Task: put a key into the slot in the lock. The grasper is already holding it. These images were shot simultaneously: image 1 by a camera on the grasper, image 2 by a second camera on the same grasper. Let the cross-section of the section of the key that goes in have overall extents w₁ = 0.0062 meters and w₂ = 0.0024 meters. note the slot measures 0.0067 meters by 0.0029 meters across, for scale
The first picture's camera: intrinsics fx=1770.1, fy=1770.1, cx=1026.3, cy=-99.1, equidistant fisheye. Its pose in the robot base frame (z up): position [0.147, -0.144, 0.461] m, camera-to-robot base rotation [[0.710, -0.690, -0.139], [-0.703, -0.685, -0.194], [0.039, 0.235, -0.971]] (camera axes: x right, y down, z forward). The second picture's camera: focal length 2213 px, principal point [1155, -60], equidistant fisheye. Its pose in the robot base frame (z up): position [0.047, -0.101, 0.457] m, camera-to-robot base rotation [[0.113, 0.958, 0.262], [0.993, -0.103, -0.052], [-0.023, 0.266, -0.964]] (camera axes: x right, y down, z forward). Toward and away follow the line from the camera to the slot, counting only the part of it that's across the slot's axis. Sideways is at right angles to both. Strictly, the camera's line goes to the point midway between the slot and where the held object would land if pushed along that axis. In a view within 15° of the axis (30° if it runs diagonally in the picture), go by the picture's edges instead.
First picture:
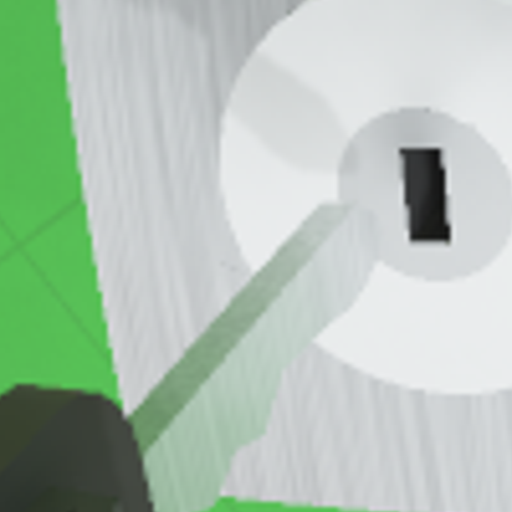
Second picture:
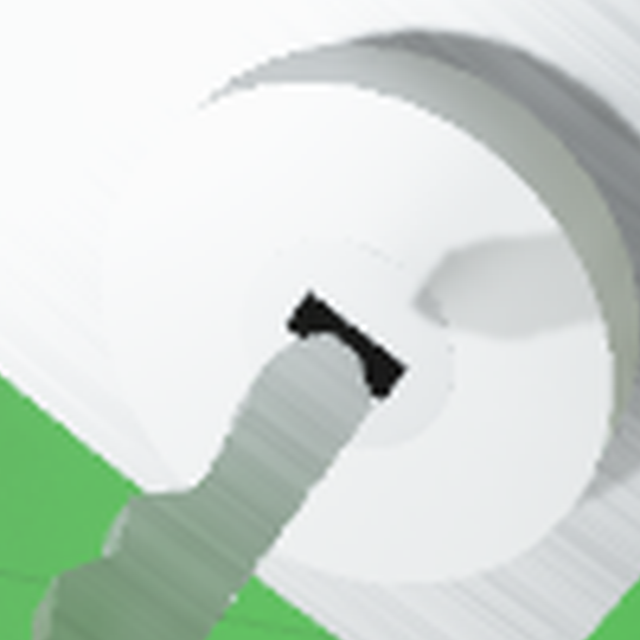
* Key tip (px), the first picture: [362, 229]
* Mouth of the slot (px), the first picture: [425, 196]
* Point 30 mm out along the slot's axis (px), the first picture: [267, 428]
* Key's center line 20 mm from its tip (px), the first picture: [237, 382]
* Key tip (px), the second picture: [331, 360]
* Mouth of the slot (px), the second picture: [346, 346]
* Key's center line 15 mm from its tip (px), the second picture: [219, 498]
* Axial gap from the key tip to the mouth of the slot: 0.0056 m
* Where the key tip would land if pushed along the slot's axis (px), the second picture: [369, 313]
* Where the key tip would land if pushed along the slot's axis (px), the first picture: [388, 194]
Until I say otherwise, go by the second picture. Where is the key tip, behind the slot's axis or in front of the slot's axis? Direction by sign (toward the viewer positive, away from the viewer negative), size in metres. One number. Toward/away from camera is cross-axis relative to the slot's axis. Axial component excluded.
0.0026
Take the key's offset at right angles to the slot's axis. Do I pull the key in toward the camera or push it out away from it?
Push it out away from the camera, 2.6 mm.
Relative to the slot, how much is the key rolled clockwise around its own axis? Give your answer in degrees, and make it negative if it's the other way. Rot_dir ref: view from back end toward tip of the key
-1
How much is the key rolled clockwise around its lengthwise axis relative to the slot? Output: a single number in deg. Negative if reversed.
-1
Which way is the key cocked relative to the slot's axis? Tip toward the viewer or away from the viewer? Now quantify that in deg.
Away, 2°
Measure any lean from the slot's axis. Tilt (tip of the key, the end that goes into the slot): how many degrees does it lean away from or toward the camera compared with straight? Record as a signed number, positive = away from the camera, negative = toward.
2°
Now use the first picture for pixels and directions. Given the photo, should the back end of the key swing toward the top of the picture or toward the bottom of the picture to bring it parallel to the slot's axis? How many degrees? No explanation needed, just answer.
0°
